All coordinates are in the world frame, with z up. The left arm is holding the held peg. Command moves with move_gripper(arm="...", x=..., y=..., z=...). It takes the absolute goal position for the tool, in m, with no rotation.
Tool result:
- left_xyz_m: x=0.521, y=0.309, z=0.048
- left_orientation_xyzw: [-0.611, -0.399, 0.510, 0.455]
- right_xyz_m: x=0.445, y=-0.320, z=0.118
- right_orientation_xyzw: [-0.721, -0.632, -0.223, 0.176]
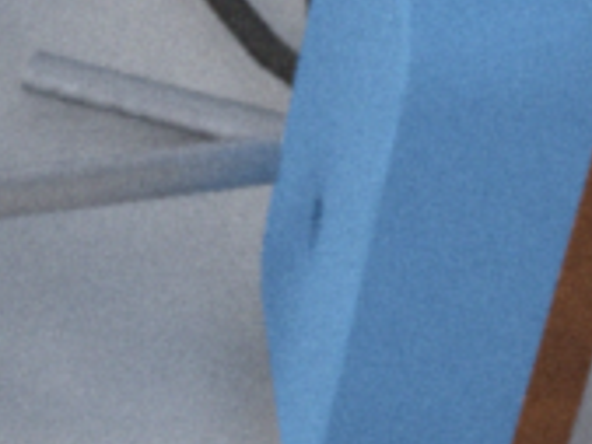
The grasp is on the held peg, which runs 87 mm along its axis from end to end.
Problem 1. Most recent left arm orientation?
[-0.611, -0.399, 0.510, 0.455]
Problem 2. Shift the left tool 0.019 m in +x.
move_gripper(arm="left", x=0.540, y=0.309, z=0.048)
